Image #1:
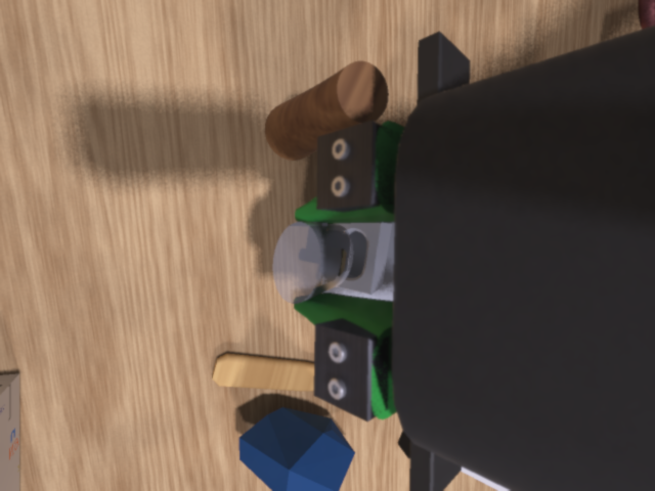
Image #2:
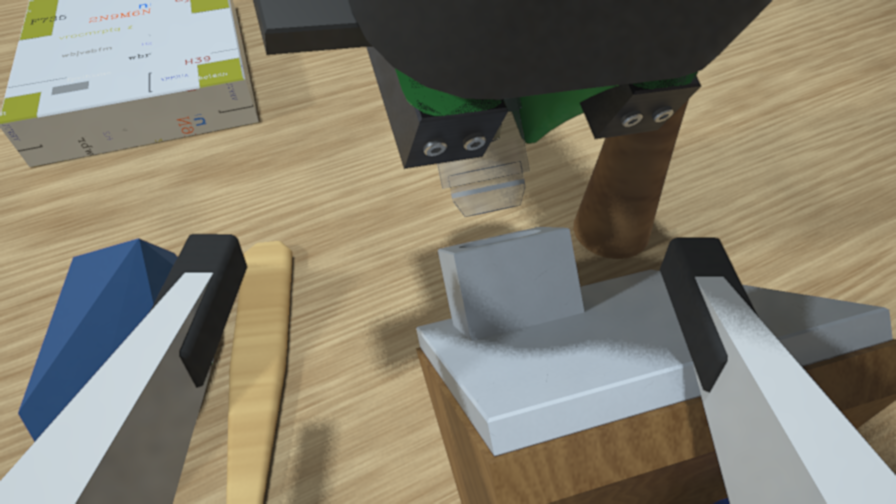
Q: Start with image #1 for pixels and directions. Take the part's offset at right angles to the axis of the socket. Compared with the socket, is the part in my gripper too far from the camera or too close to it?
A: It's too far from the camera.

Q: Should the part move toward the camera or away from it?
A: toward

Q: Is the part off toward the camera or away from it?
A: away

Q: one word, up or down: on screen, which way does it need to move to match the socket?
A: down

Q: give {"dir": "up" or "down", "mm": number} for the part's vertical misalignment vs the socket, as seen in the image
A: {"dir": "up", "mm": 0.9}

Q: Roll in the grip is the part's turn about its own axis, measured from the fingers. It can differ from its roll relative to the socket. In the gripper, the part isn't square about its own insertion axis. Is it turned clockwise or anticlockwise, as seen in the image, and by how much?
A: clockwise, 8°

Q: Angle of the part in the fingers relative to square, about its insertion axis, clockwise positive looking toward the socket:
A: +8°

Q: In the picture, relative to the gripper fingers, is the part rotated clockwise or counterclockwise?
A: It's rotated clockwise.
